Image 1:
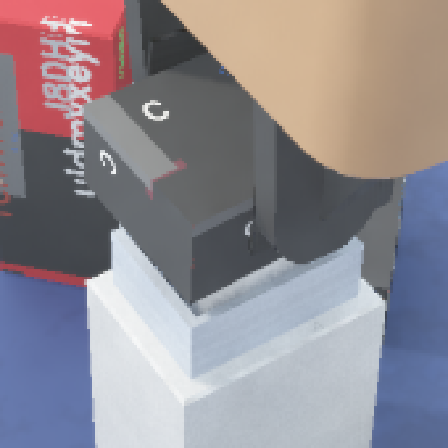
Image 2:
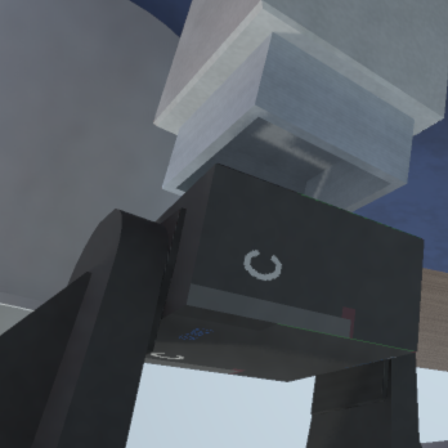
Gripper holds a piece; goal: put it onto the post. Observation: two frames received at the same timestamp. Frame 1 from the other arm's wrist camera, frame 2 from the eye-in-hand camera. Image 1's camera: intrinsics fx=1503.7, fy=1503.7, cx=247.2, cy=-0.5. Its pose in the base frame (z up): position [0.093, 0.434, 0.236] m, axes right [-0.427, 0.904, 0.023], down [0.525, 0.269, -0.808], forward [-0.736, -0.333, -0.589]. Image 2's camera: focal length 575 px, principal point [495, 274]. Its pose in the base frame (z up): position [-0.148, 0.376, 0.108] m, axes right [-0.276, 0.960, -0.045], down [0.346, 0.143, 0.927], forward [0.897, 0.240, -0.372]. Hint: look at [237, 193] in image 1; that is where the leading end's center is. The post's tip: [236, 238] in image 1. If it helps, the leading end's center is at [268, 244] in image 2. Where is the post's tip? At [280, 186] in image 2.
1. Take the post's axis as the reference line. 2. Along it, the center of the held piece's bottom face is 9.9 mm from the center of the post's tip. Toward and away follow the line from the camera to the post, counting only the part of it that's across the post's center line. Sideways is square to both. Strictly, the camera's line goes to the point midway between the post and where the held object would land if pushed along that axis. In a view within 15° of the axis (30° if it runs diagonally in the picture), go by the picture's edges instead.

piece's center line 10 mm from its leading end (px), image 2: [258, 308]
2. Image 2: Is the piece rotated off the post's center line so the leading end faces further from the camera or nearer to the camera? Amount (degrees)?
nearer, 1 degree
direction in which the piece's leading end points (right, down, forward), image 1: [-0.05, 0.79, 0.62]
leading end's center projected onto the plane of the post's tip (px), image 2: [281, 186]
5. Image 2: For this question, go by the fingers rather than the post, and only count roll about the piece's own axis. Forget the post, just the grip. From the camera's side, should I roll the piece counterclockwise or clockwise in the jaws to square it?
clockwise
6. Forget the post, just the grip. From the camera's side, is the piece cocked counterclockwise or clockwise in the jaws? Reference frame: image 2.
counterclockwise
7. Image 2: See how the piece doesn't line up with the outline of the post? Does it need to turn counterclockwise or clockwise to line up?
clockwise
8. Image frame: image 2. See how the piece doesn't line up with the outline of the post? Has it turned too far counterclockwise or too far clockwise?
counterclockwise
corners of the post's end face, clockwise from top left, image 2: [161, 188], [254, 104], [407, 183], [298, 239]
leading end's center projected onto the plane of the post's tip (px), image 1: [236, 239]
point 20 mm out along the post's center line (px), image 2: [255, 307]
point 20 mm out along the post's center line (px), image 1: [239, 144]
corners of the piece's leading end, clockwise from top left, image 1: [84, 184], [278, 96], [390, 202], [190, 306]
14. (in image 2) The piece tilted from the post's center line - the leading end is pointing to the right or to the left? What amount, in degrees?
left, 2 degrees
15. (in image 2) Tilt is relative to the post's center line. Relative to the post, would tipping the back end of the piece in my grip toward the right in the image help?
No
